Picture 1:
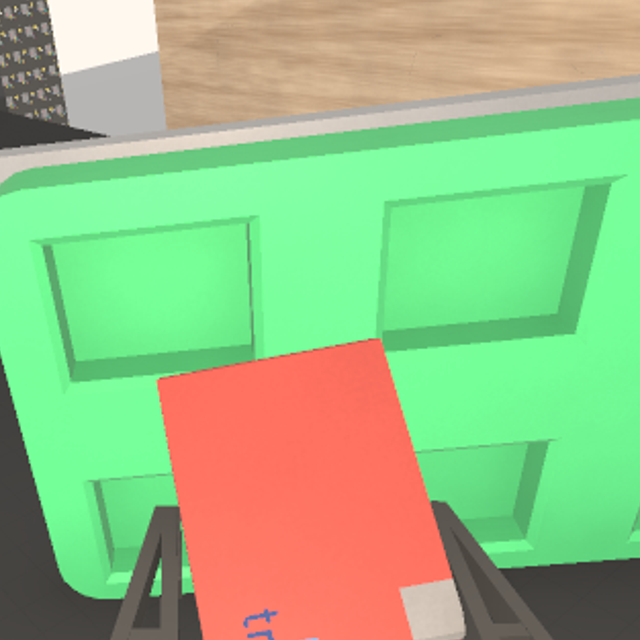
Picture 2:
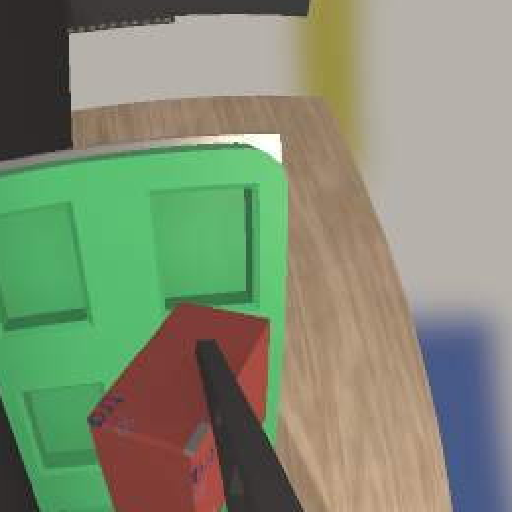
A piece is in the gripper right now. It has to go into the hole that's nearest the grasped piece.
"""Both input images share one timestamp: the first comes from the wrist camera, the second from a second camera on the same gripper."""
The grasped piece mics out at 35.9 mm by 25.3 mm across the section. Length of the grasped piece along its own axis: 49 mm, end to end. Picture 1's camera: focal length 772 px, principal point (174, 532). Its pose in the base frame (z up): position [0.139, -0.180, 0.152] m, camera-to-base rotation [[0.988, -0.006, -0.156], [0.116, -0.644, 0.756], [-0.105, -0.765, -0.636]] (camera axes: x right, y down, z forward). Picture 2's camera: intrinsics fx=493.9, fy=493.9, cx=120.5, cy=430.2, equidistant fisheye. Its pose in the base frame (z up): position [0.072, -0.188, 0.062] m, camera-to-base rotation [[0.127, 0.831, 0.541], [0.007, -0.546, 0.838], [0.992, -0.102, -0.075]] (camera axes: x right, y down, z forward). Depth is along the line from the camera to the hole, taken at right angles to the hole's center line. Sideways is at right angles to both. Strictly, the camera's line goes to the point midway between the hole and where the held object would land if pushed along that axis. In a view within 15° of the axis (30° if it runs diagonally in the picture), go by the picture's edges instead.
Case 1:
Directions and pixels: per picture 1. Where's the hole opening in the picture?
(154, 312)
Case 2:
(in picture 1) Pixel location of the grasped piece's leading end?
(263, 394)
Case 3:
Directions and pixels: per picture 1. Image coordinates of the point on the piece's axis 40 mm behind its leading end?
(316, 617)
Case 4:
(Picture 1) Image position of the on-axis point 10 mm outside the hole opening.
(153, 333)
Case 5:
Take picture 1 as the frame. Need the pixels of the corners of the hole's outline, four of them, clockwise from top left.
(40, 249), (250, 226), (256, 369), (70, 387)
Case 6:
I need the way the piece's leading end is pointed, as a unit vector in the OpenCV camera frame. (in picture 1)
[-0.17, -0.93, 0.33]
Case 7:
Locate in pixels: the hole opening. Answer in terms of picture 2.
(208, 253)
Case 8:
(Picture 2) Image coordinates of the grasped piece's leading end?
(226, 361)
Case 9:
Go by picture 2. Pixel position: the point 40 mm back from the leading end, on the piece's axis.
(164, 462)
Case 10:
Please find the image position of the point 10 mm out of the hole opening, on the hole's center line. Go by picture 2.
(213, 263)
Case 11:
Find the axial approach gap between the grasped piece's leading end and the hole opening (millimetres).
35.8 mm
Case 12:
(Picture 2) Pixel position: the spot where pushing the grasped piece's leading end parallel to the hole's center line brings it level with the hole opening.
(207, 306)
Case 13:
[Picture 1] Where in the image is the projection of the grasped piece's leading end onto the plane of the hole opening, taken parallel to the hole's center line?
(248, 308)
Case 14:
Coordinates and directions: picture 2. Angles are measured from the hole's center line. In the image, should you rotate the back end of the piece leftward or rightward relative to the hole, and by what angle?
Rightward, 32°
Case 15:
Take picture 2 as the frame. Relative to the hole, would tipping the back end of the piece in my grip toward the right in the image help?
Yes
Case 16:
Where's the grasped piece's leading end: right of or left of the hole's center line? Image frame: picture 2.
Left
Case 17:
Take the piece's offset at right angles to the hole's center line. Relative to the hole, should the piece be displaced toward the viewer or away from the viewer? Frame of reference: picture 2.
Toward the viewer
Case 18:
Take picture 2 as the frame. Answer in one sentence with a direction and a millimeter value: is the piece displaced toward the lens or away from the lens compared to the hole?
It is displaced 18.3 mm away from the lens.
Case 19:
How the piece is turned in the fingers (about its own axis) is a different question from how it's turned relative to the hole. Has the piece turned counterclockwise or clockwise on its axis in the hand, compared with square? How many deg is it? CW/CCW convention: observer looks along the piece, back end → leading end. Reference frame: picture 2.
Counterclockwise, 3°
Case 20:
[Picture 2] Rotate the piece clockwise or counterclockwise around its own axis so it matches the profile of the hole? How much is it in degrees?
Clockwise, 1°
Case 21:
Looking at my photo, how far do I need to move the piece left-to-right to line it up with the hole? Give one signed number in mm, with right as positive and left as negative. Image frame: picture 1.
-19.7 mm
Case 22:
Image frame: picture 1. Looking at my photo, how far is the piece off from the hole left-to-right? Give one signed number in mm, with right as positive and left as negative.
+19.7 mm
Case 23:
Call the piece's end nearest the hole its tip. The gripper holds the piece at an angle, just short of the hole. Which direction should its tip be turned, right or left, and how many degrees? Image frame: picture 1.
Right, 7 degrees
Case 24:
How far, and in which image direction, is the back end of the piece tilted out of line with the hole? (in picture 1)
7° to the right
